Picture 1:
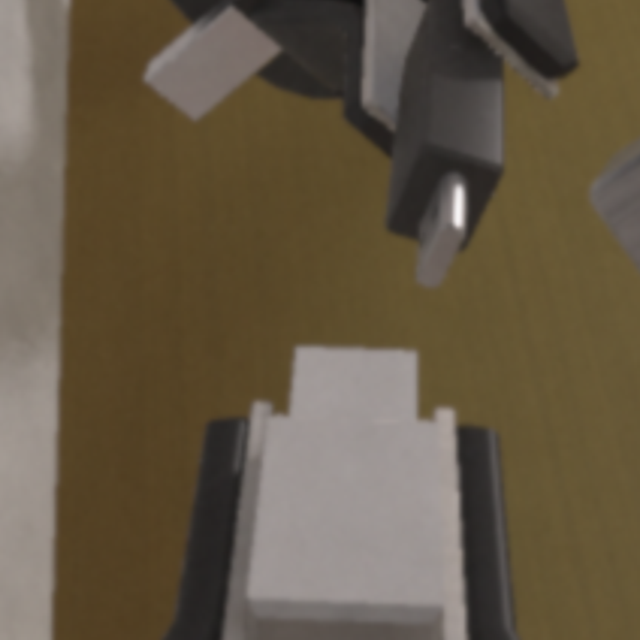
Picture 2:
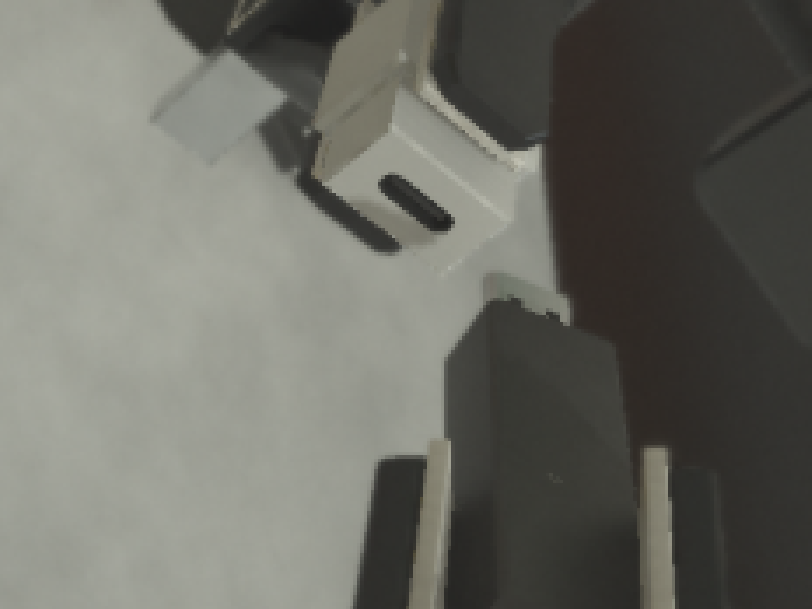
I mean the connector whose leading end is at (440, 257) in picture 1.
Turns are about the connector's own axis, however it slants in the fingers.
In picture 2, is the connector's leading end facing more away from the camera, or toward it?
Away

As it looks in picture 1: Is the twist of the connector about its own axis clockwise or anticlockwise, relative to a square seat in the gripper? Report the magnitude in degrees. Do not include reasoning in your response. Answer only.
29 deg anticlockwise

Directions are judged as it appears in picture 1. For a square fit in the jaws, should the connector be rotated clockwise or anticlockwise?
Clockwise

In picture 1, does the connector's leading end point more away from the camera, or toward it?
Toward

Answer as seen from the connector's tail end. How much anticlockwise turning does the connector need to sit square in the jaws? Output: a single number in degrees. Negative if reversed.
29
